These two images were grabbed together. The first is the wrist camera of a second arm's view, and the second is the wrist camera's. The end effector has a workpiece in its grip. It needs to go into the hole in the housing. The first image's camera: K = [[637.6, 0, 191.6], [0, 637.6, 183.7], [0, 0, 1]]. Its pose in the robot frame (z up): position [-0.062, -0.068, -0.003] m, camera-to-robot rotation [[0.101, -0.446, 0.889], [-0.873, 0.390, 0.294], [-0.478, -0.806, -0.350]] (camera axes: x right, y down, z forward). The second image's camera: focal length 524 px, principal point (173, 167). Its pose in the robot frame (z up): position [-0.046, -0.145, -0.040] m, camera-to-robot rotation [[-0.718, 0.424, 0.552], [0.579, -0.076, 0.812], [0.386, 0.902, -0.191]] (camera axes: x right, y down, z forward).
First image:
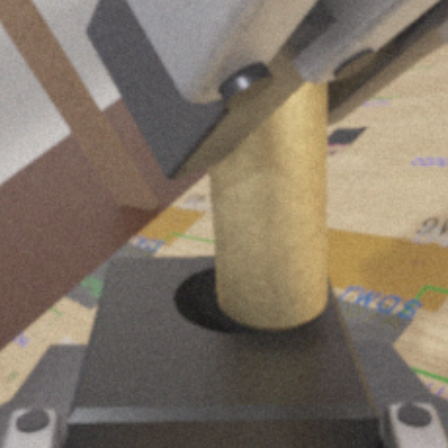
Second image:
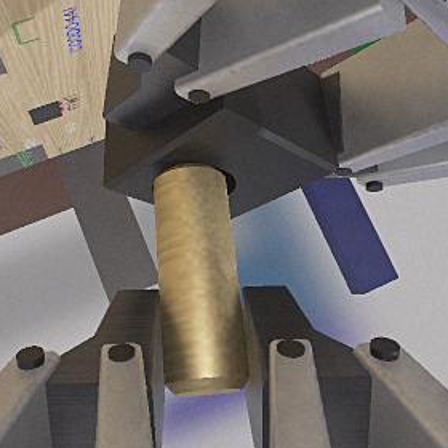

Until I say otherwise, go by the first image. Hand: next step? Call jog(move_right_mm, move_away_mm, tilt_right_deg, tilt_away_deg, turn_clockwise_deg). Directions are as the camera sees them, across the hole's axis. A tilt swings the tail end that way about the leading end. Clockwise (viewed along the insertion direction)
jog(-5.9, 3.5, 3, 0, 0)
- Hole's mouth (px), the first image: (236, 296)
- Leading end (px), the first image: (272, 306)
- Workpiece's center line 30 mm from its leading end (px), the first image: (265, 128)
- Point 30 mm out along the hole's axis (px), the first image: (236, 124)
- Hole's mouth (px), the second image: (194, 186)
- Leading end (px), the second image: (188, 175)
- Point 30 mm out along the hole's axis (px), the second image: (201, 305)
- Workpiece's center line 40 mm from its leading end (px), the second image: (204, 350)
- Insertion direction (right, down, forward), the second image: [-0.03, -0.87, 0.50]
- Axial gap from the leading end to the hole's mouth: 0.5 mm
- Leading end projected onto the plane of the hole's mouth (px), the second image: (188, 174)
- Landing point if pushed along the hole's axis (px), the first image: (272, 309)
